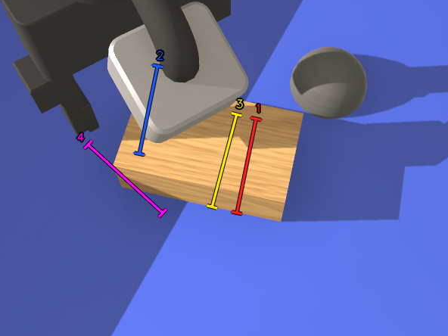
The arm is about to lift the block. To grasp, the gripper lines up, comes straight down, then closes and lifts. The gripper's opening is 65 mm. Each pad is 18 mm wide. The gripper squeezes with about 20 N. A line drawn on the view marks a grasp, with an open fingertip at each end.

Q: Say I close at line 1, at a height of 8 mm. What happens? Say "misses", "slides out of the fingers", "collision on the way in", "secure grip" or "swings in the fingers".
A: secure grip
